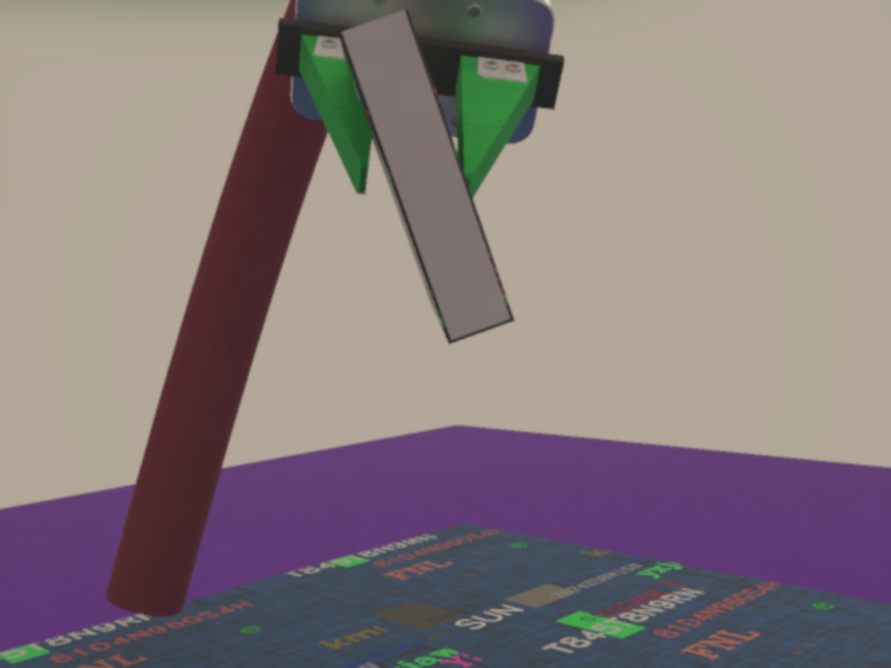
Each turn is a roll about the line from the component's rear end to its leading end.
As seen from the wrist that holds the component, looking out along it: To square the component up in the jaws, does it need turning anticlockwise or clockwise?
anticlockwise

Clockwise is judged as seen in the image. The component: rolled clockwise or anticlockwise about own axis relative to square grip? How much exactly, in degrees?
26.2° anticlockwise

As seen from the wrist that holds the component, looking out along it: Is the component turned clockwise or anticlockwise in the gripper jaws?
clockwise
